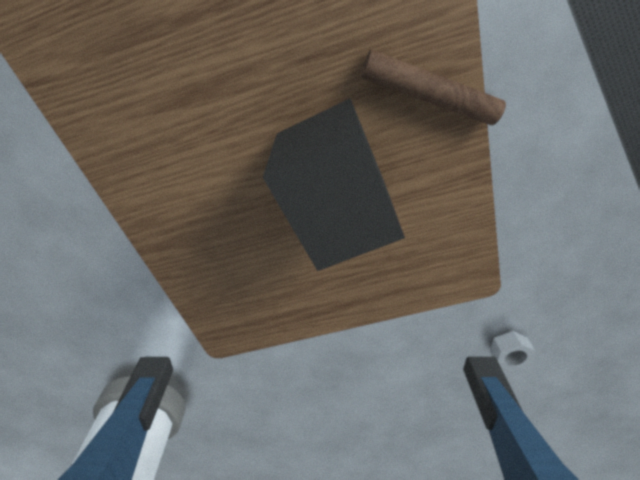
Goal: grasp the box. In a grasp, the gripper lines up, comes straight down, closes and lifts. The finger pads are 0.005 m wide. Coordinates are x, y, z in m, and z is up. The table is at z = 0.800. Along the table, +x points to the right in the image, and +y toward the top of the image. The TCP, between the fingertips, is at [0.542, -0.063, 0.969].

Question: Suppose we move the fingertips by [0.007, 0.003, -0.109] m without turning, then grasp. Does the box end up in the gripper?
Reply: Yes.

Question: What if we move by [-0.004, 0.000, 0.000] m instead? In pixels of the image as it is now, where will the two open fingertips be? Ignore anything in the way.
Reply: [160, 363] and [451, 362]

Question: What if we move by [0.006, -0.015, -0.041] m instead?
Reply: [221, 314] and [442, 314]

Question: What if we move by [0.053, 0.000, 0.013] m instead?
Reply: [322, 394] and [638, 393]

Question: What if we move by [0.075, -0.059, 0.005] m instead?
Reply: [373, 466] and [615, 466]
